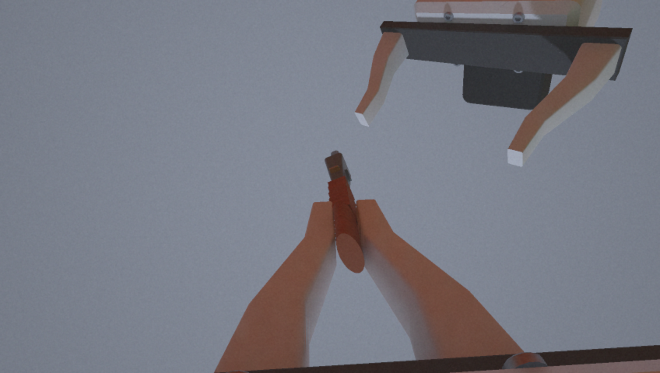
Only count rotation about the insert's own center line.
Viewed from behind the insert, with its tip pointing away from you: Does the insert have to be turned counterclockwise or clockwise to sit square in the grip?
clockwise

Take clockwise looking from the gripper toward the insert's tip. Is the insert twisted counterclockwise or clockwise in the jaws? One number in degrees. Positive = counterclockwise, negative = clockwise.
20

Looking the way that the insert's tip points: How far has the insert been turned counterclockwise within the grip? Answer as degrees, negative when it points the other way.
20
